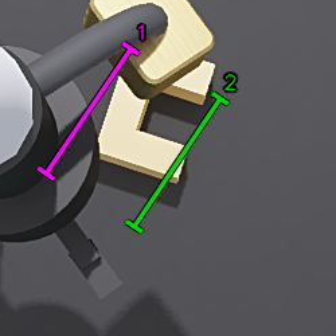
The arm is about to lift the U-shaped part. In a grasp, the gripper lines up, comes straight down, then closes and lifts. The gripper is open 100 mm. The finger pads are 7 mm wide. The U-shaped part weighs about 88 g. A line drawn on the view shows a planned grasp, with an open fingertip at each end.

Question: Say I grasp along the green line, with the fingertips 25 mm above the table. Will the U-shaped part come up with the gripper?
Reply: Yes.
